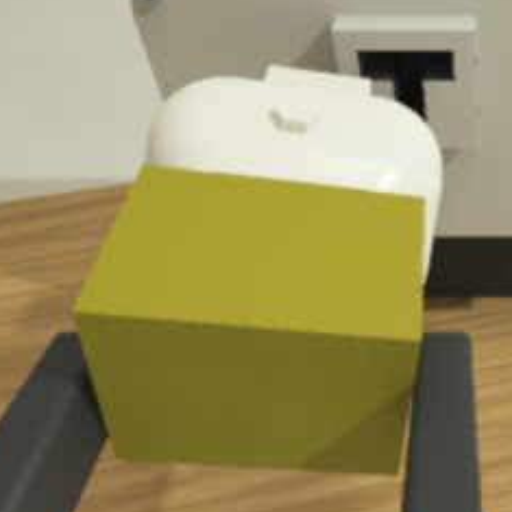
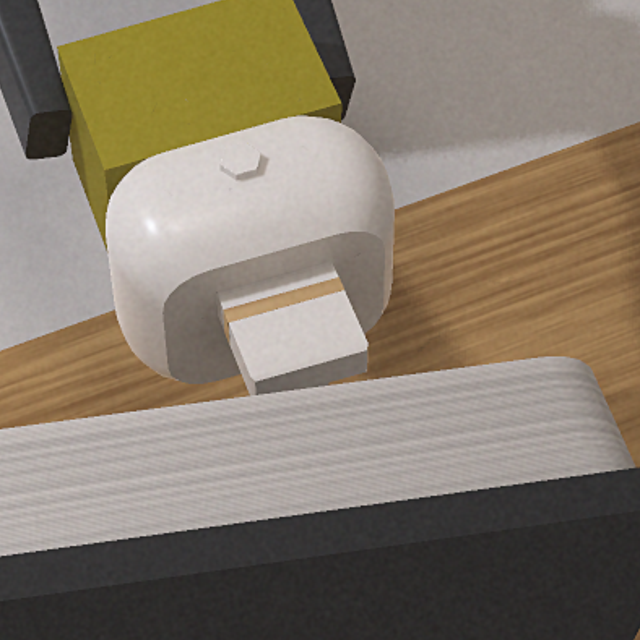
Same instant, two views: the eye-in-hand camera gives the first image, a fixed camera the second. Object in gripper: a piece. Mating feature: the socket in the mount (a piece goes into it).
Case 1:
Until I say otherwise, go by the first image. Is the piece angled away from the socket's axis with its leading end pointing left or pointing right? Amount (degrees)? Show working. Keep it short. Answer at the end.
Leading end at [320, 113]
50 mm back along its center line: [284, 280]
If it were straight, that would be at [269, 282]
The difference has a component of 14.3 px right
At about 6.38 px/mm, that's 14.3 / 6.38 = 2.2 mm
Its tail end leans asin(2.2 / 50) = 3° that way, so its leading end points left
Final answer: left, 3 degrees
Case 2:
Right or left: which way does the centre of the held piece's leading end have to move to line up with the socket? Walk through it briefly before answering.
Leading end at [320, 113], socket at [409, 93]
Gap along the axis ≈ 9.1 mm
Pushed straight in, it lands at [327, 90]
Its miss has a component of 80.6 px left
Scale that way ≈ 4.7 px/mm
Offset = 80.6 / 4.7 = 17.1 mm
Final answer: right
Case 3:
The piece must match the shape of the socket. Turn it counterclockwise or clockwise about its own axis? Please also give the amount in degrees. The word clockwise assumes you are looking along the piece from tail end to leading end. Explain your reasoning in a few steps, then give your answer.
Across its leading end, its midline runs from [274, 107] to [365, 119]
Matched to the socket, that would run from [274, 114] to [365, 111]
So it's rolled about 11° clockwise
Final answer: counterclockwise, 11 degrees
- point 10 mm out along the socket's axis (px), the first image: [405, 118]
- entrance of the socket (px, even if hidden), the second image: [221, 458]
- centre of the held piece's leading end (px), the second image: [311, 397]
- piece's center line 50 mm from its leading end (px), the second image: [217, 173]
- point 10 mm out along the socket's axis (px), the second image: [205, 409]
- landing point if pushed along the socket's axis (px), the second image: [327, 441]
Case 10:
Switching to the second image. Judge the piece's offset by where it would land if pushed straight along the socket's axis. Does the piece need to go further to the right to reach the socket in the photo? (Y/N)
N
